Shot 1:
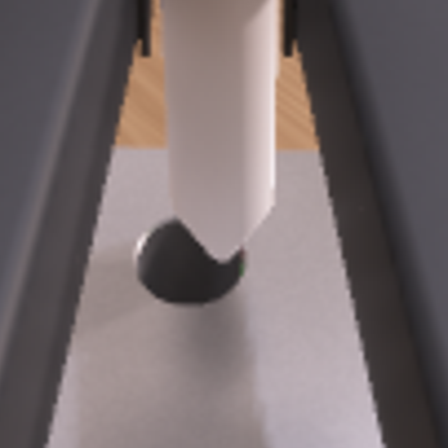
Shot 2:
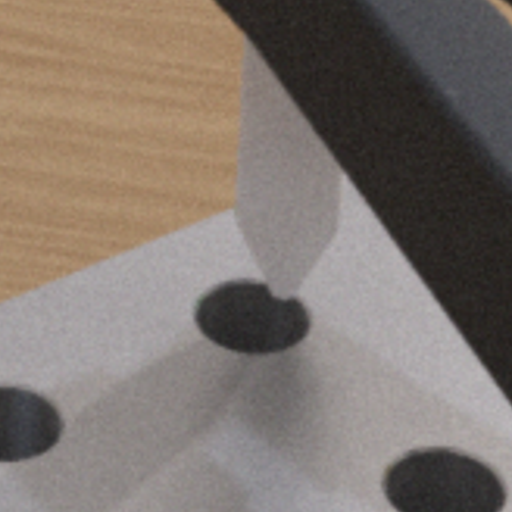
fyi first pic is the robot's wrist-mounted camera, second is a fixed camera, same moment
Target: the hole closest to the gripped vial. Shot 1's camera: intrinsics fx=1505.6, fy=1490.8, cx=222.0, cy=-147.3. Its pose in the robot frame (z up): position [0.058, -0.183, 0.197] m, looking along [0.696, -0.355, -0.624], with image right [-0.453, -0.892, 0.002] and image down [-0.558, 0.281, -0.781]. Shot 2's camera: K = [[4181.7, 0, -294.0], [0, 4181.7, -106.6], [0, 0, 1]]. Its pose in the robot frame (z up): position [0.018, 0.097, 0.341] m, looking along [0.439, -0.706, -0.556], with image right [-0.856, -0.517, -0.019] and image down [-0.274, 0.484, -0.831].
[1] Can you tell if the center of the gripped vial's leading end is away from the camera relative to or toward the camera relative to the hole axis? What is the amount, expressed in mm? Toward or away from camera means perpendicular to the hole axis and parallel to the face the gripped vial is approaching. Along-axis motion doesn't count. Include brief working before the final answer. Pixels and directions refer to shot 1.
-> Shot 1: leading end at [222, 251], hole at [190, 258]
Shot 2: leading end at [283, 290], hole at [252, 315]
Let g be the gap along the axis, d the offset away from shot 1's camera, and s the offset to the right in shot 1
s ≈ 3.6 mm
In shot 1 it looks 0.8 mm out along the axis: 0.59 g + 0.81 d - 0.01 s = 0.8
In shot 2 it looks 3.1 mm across the axis (right is positive): -0.66 d + 0.75 s = 3.1
Solving: g = 2.2 mm, d = -0.6 mm
Answer: Toward, 0.6 mm
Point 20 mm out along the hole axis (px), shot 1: [188, 143]
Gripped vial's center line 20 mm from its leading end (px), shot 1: [220, 133]
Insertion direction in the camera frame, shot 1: [0.00, 0.78, 0.62]
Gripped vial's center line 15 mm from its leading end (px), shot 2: [290, 179]
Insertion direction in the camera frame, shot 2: [0.02, 0.83, 0.56]
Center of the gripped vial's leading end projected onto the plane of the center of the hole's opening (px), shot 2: [282, 306]
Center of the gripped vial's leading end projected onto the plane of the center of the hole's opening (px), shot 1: [222, 262]
